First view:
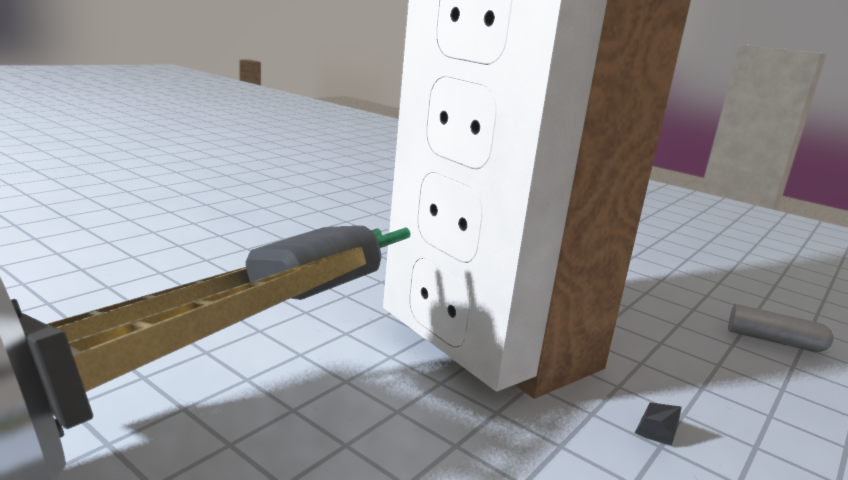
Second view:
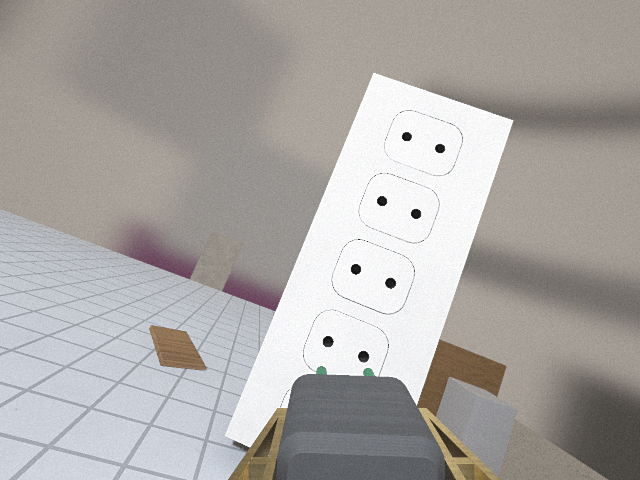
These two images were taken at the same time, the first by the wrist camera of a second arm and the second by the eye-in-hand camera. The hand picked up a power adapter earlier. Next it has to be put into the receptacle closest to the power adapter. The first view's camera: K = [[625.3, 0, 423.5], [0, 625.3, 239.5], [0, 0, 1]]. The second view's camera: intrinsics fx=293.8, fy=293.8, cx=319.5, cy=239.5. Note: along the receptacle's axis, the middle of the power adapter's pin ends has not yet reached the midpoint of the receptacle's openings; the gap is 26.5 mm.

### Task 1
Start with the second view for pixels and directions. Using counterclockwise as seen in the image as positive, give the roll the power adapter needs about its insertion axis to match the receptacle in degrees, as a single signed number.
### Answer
-20
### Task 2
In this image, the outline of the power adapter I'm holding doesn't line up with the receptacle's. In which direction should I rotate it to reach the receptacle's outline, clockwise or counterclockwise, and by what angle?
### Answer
Clockwise, 20°.
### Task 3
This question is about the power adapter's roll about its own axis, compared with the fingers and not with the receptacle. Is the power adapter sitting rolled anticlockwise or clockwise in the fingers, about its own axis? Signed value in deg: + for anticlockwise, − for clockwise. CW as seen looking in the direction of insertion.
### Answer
-2
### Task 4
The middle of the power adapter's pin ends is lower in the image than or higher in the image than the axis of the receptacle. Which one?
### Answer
Lower
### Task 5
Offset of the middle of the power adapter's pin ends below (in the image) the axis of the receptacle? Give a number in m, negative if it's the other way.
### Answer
+0.0029
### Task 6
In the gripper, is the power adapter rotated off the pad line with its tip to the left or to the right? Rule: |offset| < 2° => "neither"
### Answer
neither
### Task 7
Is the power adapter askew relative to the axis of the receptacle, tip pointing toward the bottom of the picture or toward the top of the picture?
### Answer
Up
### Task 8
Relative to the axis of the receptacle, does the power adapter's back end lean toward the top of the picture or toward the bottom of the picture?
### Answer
Down
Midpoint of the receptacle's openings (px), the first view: (447, 216)
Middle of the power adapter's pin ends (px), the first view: (393, 232)
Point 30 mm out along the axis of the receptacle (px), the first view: (387, 226)
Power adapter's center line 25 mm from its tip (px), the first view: (339, 251)
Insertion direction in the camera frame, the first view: [0.79, -0.14, 0.60]
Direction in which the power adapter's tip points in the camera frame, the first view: [0.75, -0.28, 0.60]
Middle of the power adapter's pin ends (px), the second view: (344, 371)
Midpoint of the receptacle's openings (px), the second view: (345, 349)
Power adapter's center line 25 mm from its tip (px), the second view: (350, 406)
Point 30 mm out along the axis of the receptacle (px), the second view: (350, 366)
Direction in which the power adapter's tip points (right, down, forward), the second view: [0.01, -0.01, 1.00]
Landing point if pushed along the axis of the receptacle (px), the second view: (341, 355)
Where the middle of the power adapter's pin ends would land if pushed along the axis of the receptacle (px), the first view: (445, 224)
